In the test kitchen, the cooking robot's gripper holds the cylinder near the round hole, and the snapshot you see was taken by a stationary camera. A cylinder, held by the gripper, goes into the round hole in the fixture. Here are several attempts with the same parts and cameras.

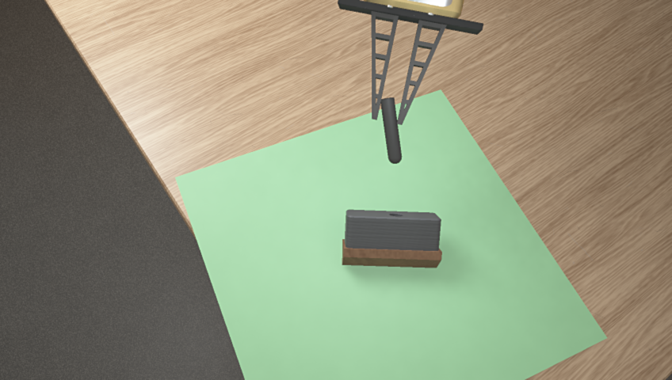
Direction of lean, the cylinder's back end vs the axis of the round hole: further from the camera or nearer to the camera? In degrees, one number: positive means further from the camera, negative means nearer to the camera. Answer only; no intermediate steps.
-4
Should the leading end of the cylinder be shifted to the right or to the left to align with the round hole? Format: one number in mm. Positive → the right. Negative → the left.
+3

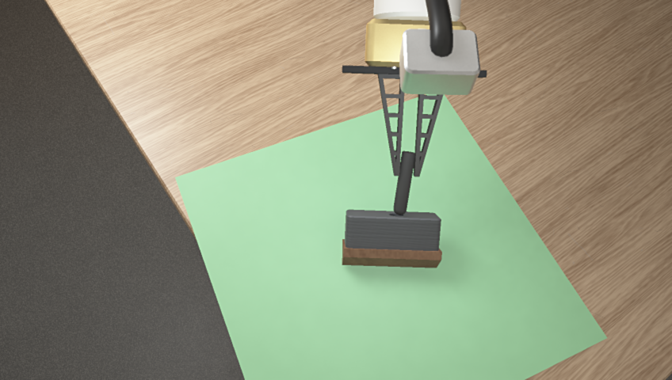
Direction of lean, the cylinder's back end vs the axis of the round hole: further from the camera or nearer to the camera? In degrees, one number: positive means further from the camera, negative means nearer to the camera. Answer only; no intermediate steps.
-1
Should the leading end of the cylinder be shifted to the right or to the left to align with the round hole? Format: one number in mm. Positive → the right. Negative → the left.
-3

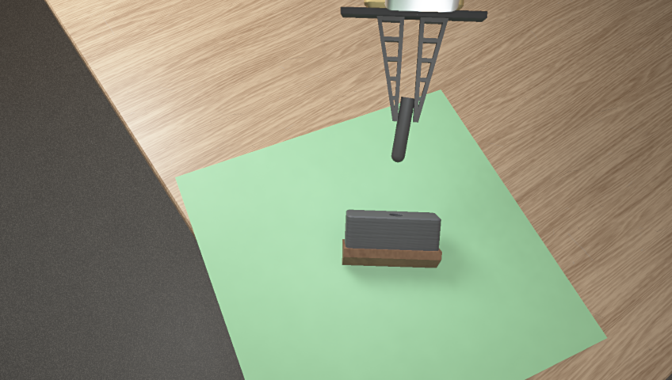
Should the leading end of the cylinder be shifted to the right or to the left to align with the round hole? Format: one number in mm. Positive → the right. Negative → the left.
+2

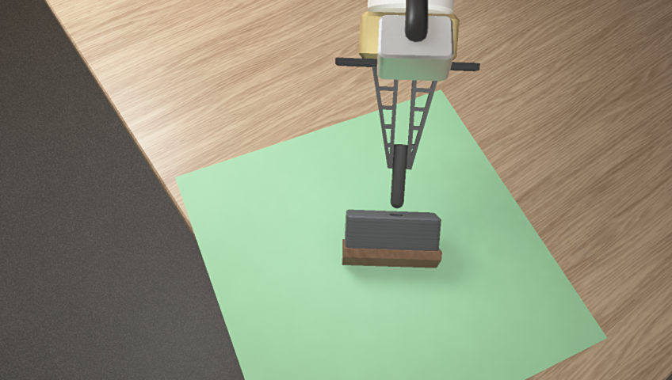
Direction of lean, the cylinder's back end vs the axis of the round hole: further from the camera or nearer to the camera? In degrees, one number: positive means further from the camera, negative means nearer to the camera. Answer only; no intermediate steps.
0
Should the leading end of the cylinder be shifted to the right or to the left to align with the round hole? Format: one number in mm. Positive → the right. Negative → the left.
0

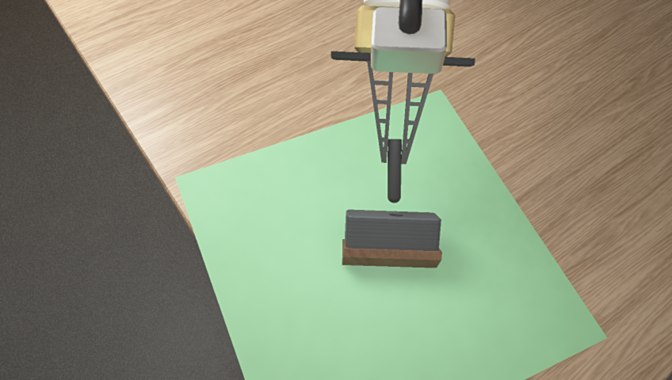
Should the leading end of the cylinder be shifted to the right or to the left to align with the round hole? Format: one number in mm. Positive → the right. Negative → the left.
+3

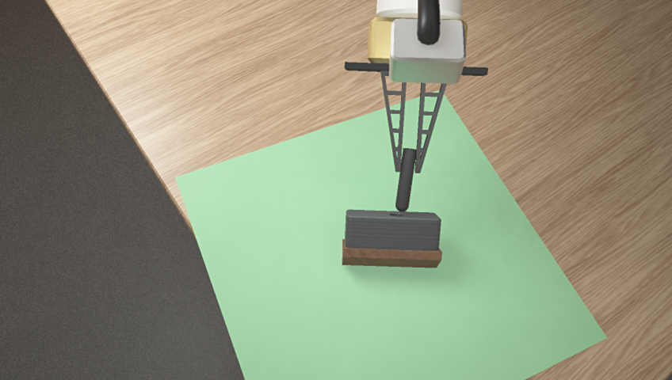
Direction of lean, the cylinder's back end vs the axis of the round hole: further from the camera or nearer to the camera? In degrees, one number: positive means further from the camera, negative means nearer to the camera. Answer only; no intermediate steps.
+2
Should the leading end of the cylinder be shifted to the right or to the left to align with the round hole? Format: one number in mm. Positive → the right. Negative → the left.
-4

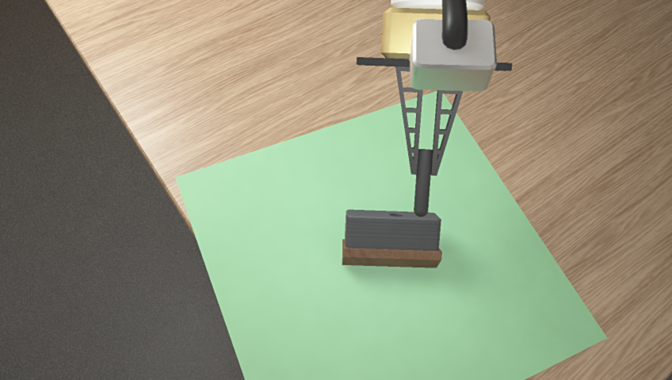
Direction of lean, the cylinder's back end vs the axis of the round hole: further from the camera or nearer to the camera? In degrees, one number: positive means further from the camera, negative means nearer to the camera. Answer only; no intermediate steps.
+3
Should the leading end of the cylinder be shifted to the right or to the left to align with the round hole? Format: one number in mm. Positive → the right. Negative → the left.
-21
